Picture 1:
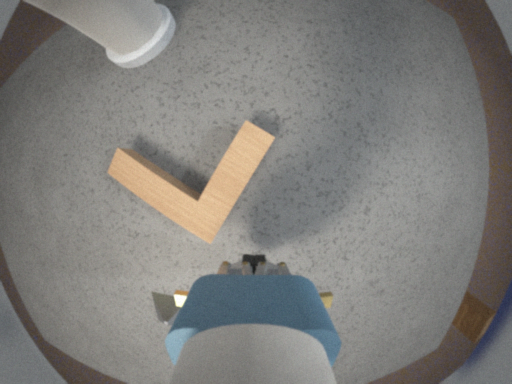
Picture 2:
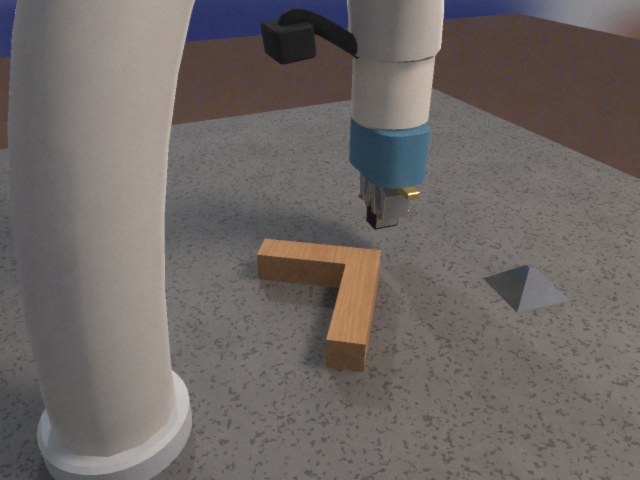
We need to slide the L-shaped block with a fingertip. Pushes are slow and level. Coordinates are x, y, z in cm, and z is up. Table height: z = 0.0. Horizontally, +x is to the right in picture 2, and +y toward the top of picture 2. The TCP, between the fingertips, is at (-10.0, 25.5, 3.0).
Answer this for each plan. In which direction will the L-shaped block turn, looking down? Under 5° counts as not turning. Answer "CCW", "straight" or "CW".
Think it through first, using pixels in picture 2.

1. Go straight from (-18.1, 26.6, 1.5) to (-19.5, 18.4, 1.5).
Center of mass: (334, 286)
Path: (297, 230) to (277, 277)
Looking along the push, its line passes 5.0 cm right of the center of mass.
Pushing on the right turns it counterclockwise.
Answer: CCW
